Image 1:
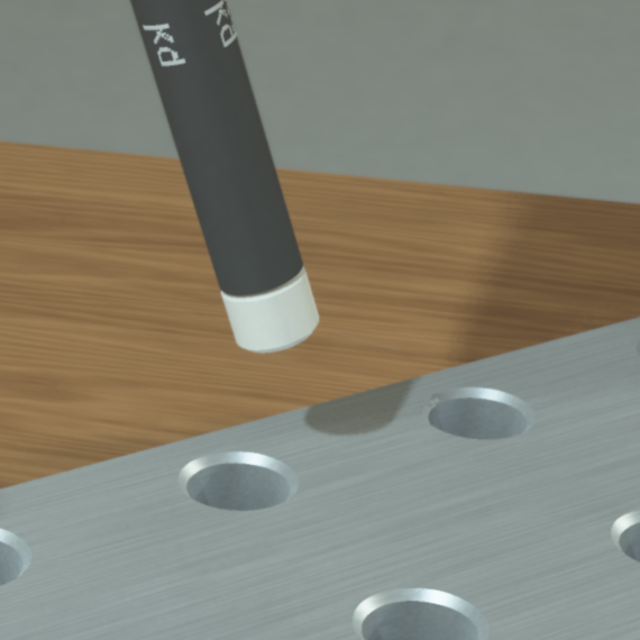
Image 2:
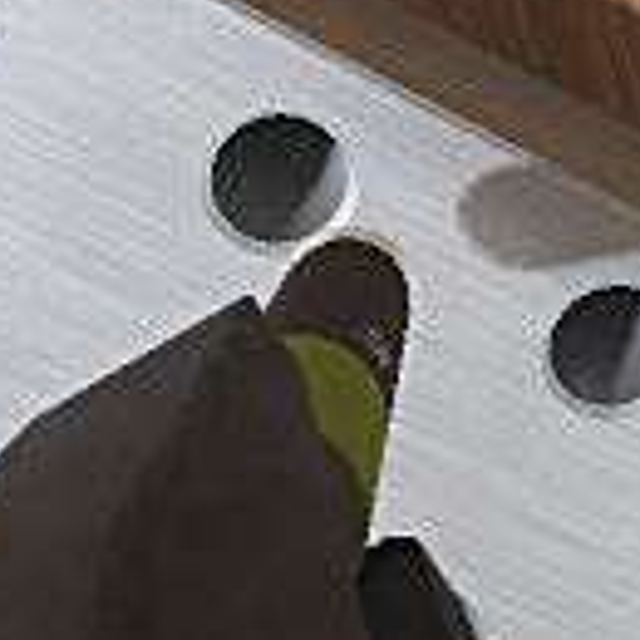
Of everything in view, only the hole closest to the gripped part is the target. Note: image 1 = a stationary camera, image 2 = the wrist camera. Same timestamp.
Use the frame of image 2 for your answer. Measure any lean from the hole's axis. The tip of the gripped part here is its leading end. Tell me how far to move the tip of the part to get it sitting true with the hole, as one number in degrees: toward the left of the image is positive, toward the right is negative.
6°
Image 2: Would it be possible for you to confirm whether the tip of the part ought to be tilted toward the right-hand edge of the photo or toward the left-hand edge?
It ought to be tilted toward the left-hand edge.
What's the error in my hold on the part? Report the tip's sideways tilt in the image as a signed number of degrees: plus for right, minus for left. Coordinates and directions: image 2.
6°
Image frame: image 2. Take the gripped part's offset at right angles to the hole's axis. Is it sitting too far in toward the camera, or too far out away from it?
Too far out away from it
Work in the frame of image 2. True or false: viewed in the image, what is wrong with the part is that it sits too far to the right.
True
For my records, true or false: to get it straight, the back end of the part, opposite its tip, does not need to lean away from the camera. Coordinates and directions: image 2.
False
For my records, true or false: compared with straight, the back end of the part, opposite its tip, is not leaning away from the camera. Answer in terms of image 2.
True
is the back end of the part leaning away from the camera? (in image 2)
no
